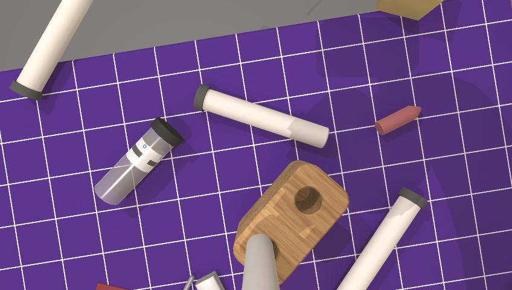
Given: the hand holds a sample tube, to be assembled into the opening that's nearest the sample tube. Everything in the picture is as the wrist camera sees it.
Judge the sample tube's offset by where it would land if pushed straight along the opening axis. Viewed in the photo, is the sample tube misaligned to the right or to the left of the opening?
Left

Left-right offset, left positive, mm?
3 mm

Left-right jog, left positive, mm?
-3 mm

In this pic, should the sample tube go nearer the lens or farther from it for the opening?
Farther

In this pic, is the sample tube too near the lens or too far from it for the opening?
Too near

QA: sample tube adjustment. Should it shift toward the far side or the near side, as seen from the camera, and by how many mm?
Far side, 5 mm
